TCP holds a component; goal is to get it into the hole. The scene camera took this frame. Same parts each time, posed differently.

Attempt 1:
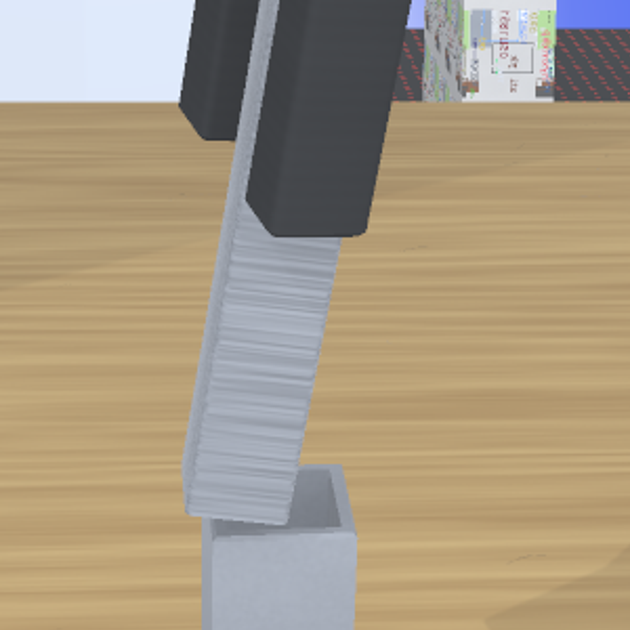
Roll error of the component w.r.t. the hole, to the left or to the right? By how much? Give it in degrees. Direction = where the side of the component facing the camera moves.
left, 1 degree

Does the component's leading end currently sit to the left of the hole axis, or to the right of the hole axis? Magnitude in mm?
left, 4.4 mm

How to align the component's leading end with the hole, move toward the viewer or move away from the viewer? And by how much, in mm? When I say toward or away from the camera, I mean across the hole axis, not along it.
away, 5.7 mm

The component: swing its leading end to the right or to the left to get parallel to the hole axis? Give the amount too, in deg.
right, 8 degrees

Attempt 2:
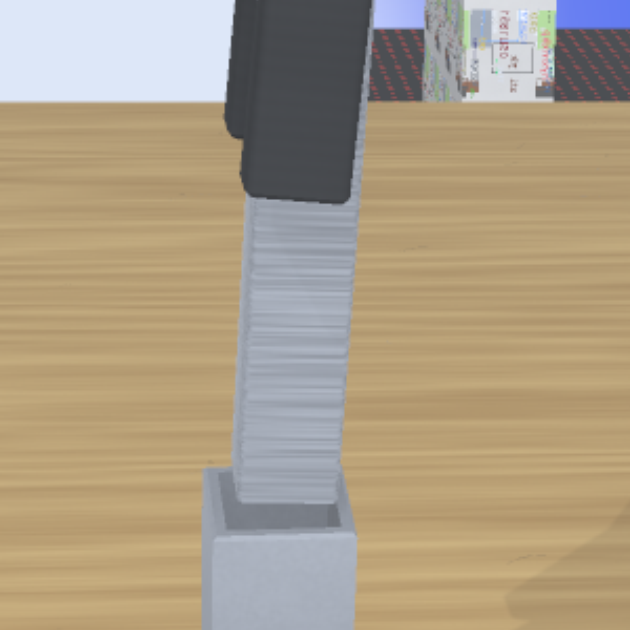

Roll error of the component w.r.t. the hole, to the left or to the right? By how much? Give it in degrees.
left, 1 degree

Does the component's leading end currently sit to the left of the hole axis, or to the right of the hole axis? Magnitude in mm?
right, 0.5 mm

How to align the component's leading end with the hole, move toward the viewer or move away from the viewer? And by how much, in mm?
toward, 1.4 mm

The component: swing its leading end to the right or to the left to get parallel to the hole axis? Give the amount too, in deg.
right, 2 degrees

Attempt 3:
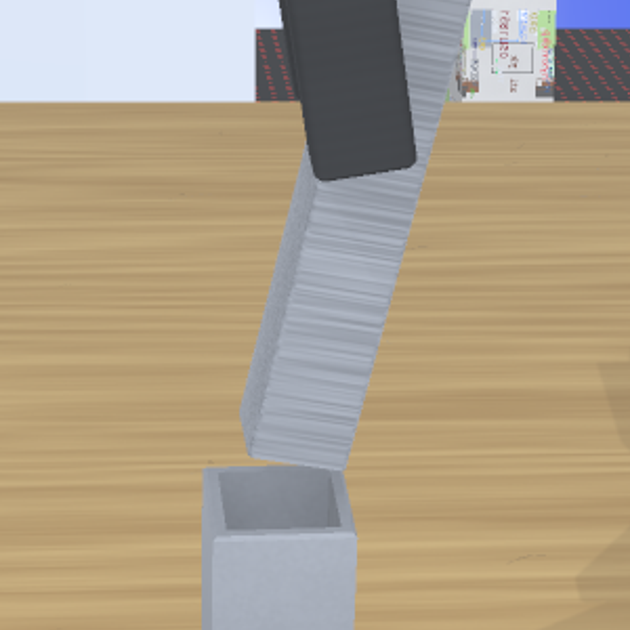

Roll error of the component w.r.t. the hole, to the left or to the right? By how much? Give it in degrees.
right, 1 degree

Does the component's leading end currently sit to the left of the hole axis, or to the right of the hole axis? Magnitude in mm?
right, 1.2 mm

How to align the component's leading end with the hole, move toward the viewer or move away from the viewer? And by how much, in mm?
toward, 3.5 mm

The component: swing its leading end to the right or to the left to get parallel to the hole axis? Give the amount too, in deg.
right, 12 degrees

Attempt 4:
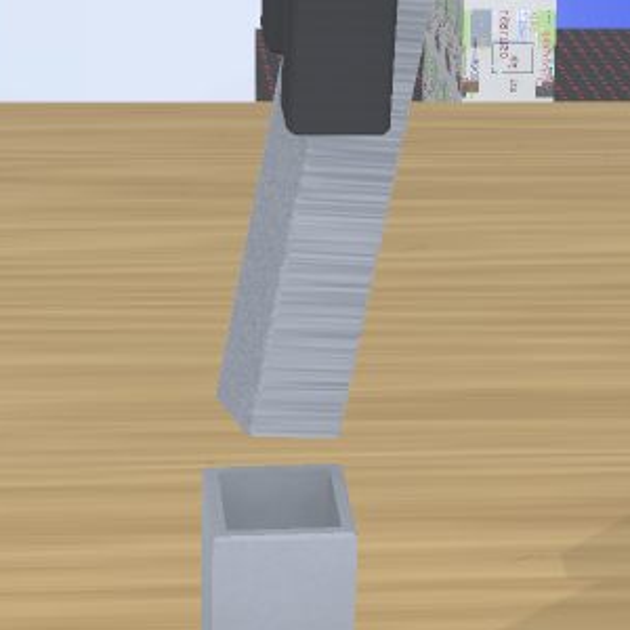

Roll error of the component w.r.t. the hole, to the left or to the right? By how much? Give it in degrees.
right, 16 degrees

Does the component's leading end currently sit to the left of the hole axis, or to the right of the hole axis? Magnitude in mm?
left, 0.4 mm

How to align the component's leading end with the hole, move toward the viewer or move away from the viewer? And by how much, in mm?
toward, 3.8 mm

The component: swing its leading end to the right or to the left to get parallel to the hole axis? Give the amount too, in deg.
right, 10 degrees

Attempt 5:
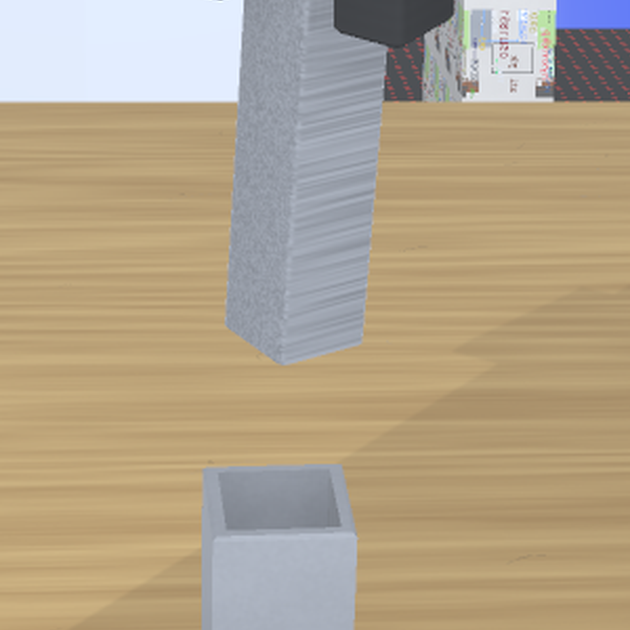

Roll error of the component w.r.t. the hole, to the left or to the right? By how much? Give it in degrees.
right, 30 degrees

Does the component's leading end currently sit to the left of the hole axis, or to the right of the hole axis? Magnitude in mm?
right, 1.0 mm

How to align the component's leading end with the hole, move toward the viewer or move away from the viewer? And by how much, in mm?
toward, 1.2 mm

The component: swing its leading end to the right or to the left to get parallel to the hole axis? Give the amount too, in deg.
right, 2 degrees

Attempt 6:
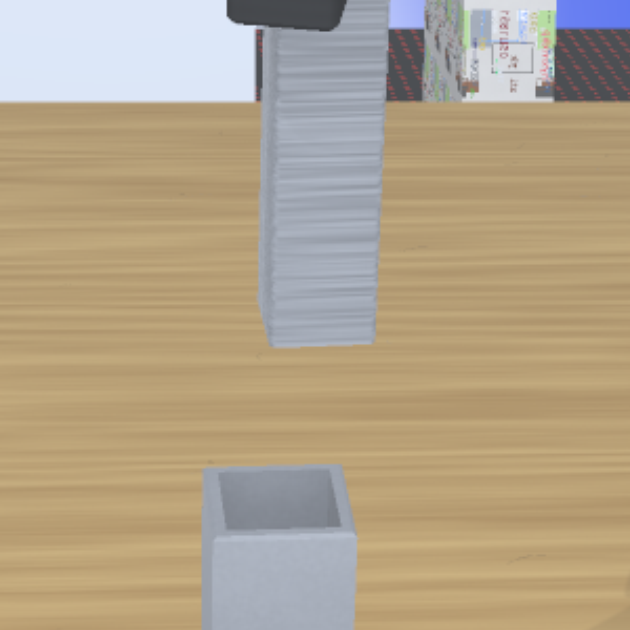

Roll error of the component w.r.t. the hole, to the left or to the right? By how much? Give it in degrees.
right, 2 degrees

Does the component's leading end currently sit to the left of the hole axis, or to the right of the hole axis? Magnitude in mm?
right, 3.1 mm

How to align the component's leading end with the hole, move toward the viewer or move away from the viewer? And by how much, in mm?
away, 6.0 mm

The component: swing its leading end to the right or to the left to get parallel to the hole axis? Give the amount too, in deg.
0 degrees

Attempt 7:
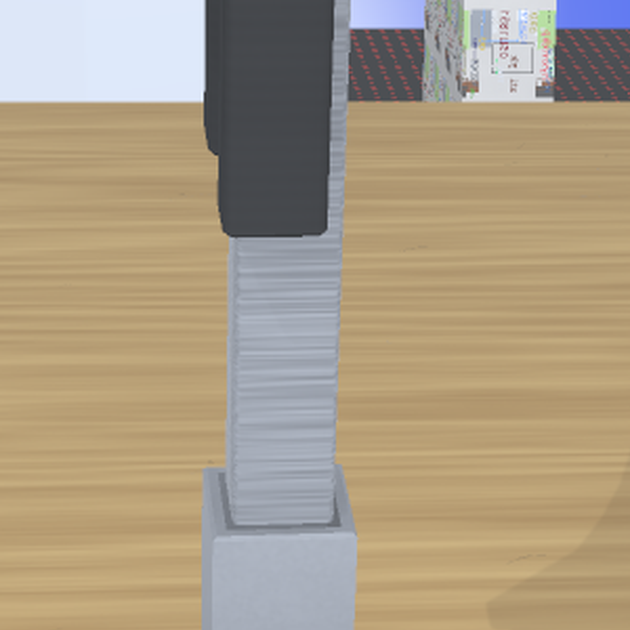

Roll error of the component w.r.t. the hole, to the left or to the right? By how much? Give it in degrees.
0 degrees

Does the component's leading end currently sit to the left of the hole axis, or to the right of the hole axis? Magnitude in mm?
0.0 mm

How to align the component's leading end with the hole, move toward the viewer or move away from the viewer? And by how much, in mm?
0.0 mm

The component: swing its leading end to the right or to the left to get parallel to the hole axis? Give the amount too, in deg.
0 degrees

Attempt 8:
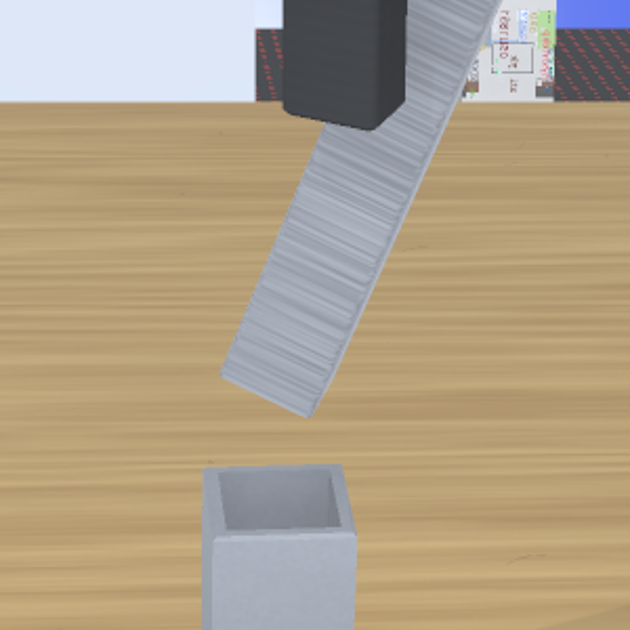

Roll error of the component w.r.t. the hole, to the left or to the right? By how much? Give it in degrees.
left, 21 degrees

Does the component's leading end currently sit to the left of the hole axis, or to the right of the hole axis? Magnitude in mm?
left, 0.4 mm

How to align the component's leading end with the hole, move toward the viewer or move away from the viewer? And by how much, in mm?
toward, 4.9 mm

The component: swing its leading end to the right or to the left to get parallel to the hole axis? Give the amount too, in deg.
right, 19 degrees
